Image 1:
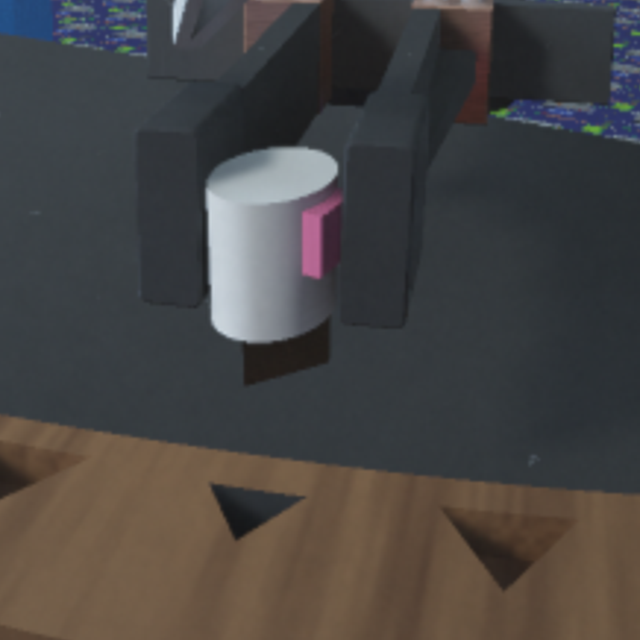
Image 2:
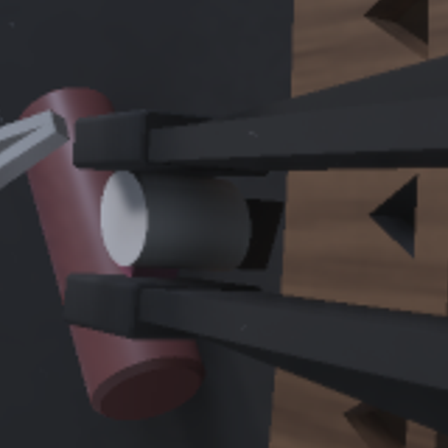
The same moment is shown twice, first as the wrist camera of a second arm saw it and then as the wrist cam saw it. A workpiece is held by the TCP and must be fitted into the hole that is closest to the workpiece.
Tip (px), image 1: (274, 362)
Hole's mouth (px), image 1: (250, 506)
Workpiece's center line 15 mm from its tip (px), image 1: (274, 270)
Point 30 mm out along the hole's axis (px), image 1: (255, 342)
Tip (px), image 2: (266, 228)
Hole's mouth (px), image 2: (399, 215)
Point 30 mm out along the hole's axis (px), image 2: (278, 207)
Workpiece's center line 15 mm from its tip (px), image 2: (195, 223)
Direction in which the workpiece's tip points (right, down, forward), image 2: [0.95, 0.07, 0.30]
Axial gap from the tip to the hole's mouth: 29.3 mm
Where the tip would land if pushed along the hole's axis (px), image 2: (384, 235)
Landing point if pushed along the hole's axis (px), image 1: (268, 525)
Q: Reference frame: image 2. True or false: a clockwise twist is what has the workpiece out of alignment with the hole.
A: True
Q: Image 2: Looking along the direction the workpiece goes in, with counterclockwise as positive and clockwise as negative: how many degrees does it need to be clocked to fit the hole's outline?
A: 21°
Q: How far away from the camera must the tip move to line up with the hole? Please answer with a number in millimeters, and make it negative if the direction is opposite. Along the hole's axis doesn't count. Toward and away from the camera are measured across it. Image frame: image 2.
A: -4.2
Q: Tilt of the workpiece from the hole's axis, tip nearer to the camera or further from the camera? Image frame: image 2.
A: Nearer
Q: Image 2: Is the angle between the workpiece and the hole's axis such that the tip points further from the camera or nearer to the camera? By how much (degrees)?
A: 4° nearer
